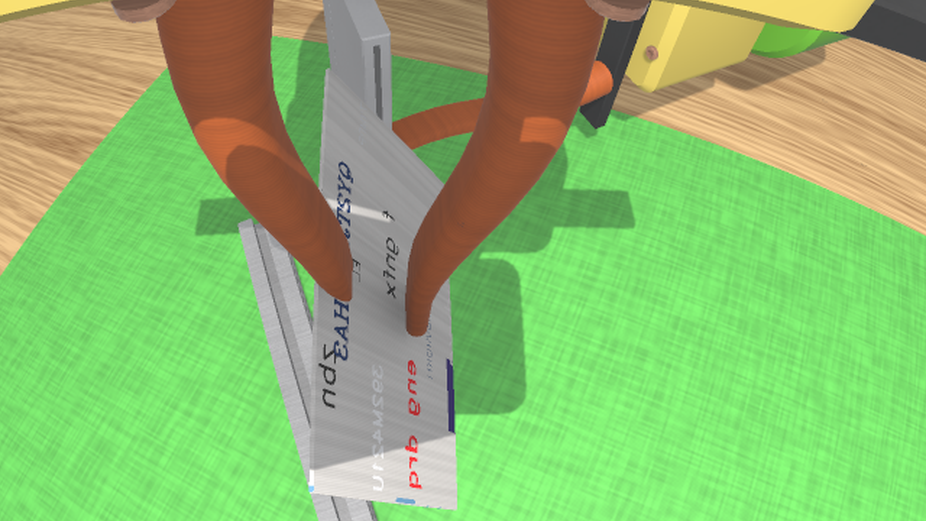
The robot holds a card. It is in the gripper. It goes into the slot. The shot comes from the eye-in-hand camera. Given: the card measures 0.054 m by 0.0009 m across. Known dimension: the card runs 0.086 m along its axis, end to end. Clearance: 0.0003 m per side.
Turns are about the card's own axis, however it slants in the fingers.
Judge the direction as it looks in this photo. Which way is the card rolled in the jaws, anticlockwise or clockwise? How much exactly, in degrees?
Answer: 31 degrees anticlockwise

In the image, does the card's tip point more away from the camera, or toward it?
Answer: Away
